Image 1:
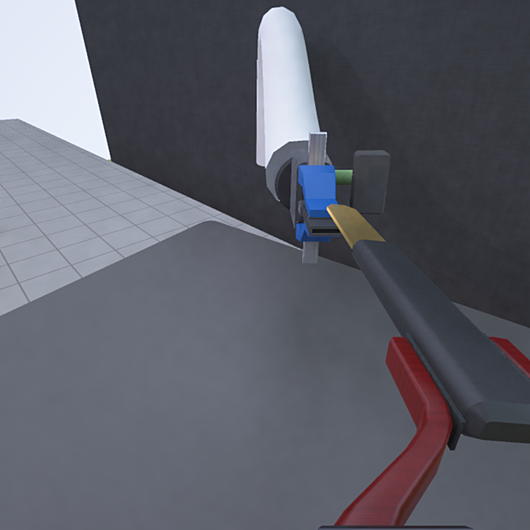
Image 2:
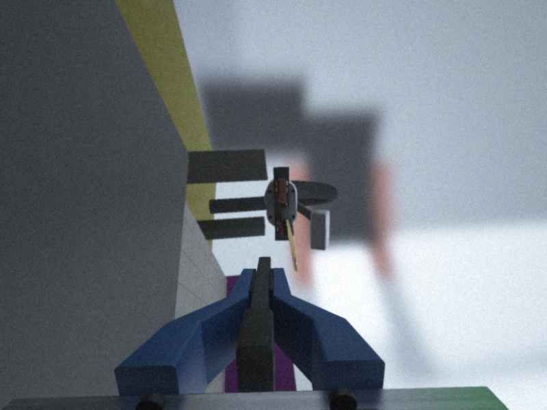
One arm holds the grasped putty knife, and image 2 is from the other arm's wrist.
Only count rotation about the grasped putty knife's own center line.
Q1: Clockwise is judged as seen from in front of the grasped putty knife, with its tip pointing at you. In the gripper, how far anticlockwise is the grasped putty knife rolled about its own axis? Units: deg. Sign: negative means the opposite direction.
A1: 6
